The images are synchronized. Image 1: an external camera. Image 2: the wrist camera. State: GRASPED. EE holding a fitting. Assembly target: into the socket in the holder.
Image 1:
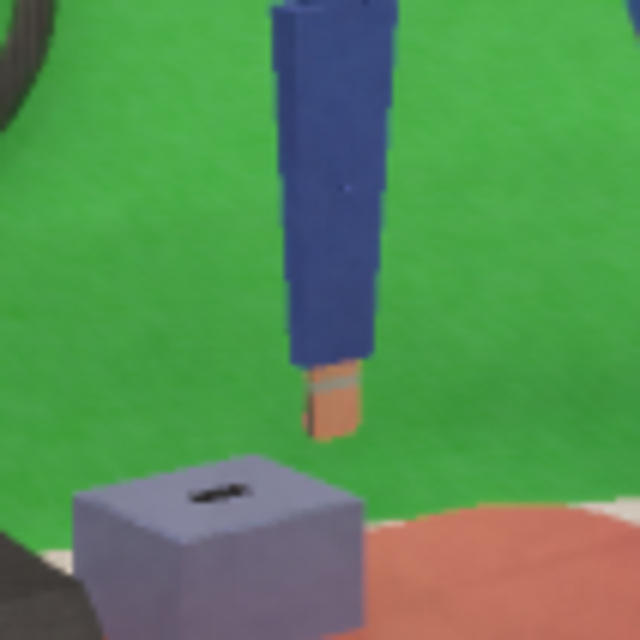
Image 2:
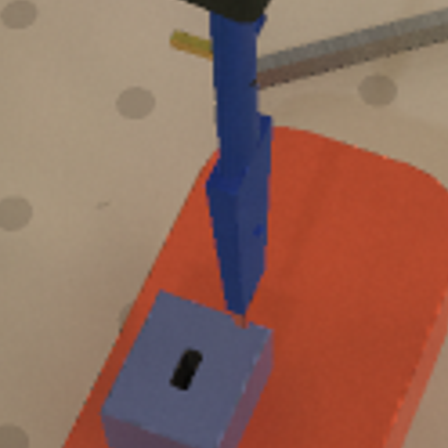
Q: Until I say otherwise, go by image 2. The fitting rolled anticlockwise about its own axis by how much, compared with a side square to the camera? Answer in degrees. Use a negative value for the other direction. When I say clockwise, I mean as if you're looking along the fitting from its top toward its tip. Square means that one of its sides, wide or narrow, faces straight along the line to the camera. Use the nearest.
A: -25

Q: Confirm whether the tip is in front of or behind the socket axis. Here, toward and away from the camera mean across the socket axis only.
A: Behind

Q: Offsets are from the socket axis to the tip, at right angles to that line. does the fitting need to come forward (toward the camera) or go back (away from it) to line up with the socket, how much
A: forward, 4.0 mm
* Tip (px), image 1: (330,435)
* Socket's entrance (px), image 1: (219,494)
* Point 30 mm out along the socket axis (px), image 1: (218,124)
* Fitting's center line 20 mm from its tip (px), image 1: (332,189)
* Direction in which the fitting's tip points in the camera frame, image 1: [-0.04, 0.95, 0.30]
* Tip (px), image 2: (247,314)
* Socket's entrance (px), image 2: (186,369)
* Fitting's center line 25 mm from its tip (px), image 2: (241,202)
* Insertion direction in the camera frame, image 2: [0.03, 0.52, 0.85]
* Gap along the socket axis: 4.8 mm
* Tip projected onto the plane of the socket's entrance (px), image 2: (248,333)
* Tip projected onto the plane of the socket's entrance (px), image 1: (330,493)
